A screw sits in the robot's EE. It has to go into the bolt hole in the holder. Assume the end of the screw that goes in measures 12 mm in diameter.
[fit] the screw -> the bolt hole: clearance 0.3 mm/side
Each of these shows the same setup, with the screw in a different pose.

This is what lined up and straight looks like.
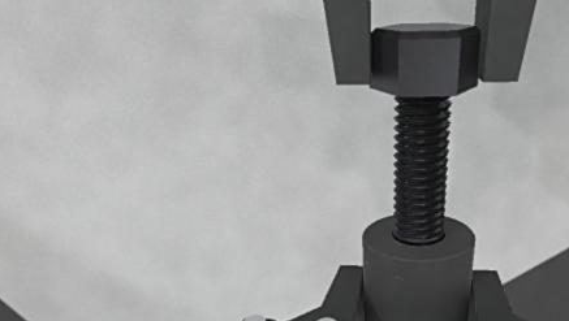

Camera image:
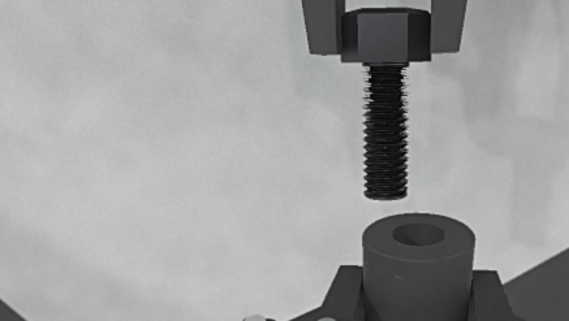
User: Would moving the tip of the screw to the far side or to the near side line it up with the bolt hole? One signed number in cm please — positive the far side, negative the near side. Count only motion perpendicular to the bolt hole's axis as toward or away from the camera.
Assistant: -1.97
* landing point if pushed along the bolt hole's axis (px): (385, 202)

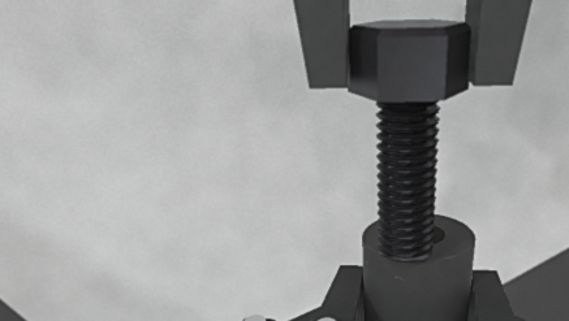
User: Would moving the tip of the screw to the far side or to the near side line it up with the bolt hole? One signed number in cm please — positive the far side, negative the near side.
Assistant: 1.17
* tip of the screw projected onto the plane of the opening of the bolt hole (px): (405, 257)

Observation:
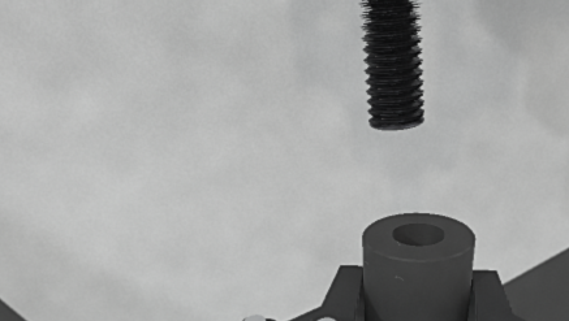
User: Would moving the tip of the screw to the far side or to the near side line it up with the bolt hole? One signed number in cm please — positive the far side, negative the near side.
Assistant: -0.09
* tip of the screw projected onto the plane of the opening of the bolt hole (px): (395, 232)

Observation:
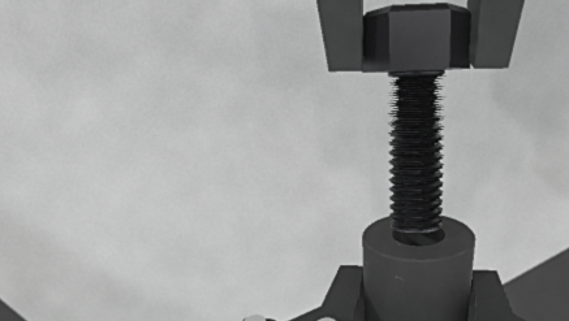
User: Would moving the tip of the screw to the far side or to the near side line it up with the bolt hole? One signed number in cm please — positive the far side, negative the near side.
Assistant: 0.36
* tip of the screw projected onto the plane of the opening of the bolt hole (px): (415, 240)
